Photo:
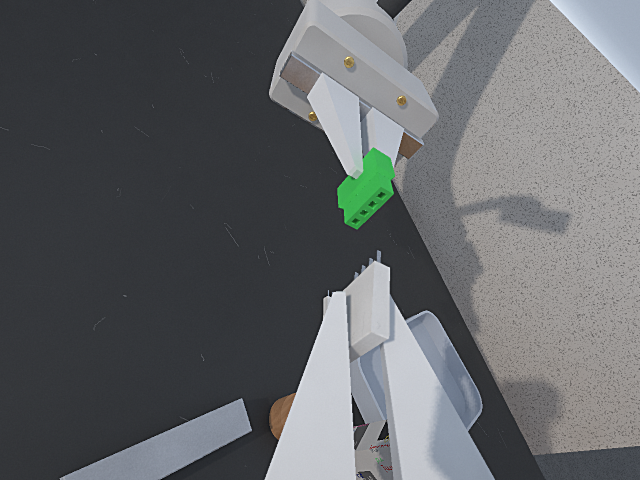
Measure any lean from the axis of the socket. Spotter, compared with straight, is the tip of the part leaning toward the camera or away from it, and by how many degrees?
Away from the camera, 3.0°
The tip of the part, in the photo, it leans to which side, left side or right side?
right
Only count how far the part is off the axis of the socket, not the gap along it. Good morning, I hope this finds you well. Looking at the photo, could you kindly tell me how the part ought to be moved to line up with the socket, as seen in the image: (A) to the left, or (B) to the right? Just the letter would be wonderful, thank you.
B
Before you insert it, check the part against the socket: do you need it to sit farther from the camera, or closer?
Closer
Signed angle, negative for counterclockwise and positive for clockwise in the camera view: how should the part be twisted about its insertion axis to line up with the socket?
6.3°
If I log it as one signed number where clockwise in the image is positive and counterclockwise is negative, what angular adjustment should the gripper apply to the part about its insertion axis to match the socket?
6.3°
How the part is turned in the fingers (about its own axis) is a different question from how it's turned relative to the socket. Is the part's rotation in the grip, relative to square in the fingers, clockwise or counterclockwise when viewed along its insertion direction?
Clockwise
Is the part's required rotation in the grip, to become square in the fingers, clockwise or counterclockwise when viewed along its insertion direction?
Counterclockwise
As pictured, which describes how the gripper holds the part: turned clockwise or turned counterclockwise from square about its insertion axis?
It's held turned clockwise from square.
